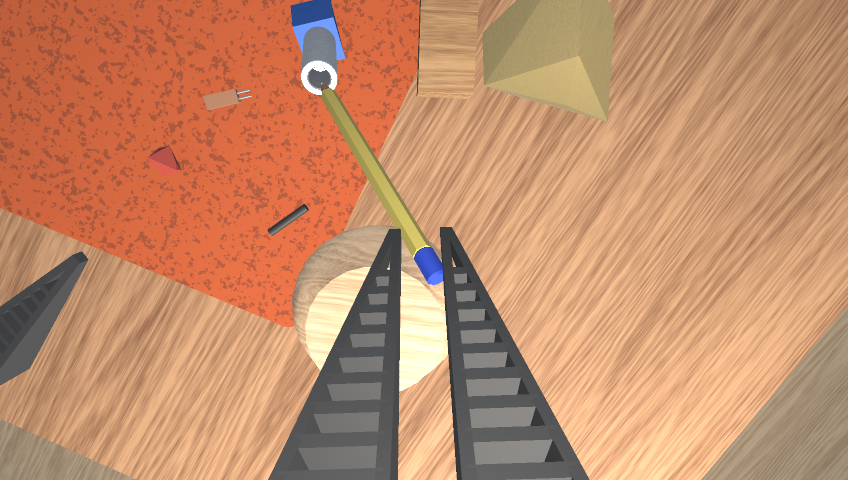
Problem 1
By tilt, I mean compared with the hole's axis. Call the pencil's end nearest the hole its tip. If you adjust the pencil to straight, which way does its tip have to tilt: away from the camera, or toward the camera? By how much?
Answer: Away from the camera, 5 degrees

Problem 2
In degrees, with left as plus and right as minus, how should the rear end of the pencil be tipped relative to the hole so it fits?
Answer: +18°

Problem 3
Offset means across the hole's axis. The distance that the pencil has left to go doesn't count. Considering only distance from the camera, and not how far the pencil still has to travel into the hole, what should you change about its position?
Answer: Move it farther from the camera

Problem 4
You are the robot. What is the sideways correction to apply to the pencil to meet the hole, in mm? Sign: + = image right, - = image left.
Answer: -1 mm
